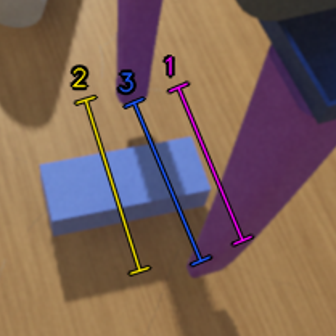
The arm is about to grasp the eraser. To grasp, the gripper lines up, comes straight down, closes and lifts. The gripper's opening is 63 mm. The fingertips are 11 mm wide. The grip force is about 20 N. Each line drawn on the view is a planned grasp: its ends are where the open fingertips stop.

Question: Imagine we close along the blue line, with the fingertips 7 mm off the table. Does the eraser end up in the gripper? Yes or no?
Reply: Yes
